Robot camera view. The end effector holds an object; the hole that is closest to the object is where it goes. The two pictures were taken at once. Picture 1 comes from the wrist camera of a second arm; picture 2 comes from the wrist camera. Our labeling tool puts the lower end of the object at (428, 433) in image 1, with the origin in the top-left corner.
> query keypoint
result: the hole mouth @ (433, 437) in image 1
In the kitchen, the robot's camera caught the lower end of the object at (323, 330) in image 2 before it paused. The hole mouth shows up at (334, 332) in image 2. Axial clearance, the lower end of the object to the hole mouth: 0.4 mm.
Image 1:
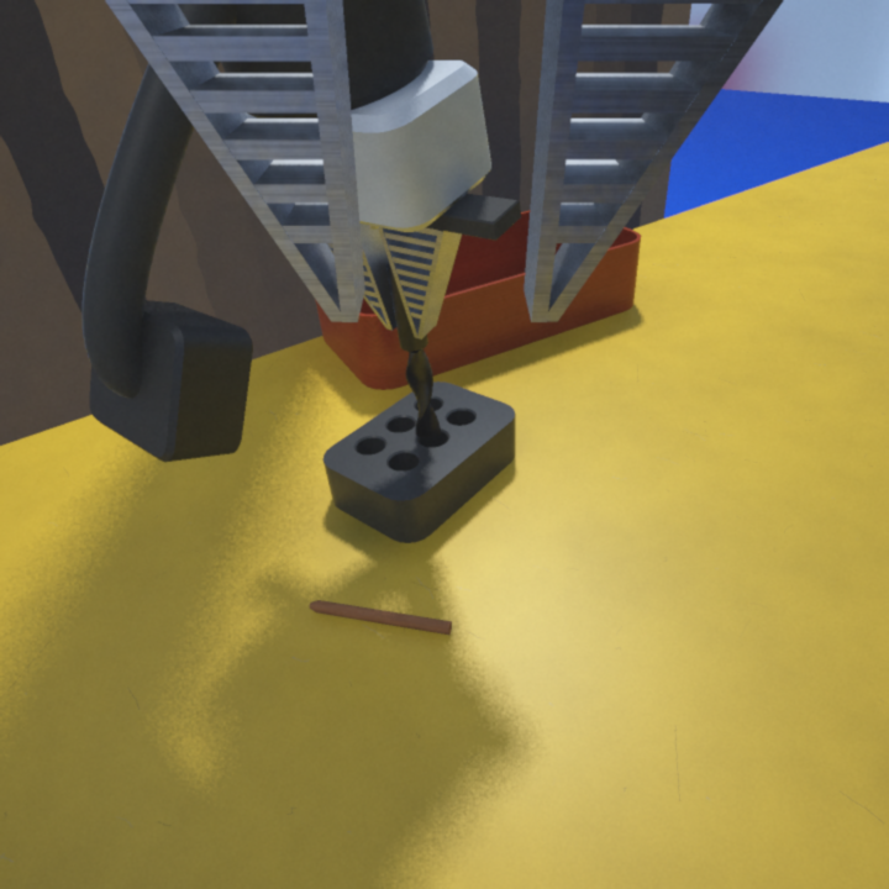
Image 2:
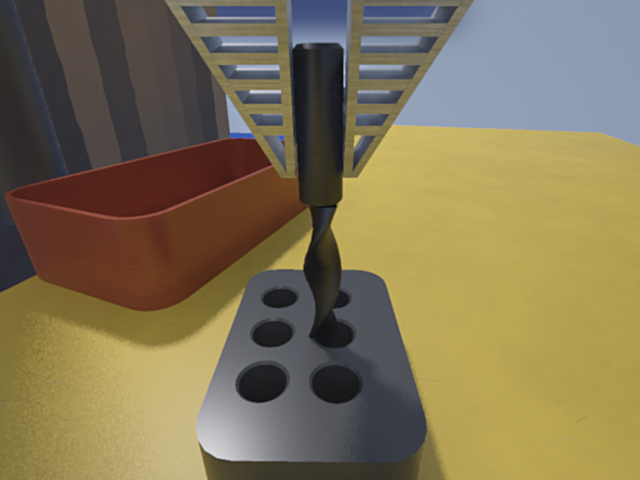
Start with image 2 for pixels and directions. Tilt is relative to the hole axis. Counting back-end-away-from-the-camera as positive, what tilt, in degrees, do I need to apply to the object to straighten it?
2 degrees

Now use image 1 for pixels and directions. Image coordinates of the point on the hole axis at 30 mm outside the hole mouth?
(427, 380)

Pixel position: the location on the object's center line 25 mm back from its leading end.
(421, 387)

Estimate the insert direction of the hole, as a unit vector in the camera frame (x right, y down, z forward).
[0.07, 0.80, 0.59]

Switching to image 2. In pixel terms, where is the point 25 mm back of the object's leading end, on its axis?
(322, 265)

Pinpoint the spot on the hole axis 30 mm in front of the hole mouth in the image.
(335, 251)

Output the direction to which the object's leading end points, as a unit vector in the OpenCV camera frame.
[0.02, 0.88, 0.47]

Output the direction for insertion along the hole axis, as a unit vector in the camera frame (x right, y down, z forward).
[0.00, 0.90, 0.44]

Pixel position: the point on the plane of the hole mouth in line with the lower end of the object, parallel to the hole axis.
(323, 331)

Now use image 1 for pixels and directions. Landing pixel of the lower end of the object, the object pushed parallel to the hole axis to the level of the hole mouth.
(428, 434)

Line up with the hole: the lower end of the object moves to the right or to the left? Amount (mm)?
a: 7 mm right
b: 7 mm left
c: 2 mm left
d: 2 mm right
d

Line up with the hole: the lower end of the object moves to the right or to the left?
right
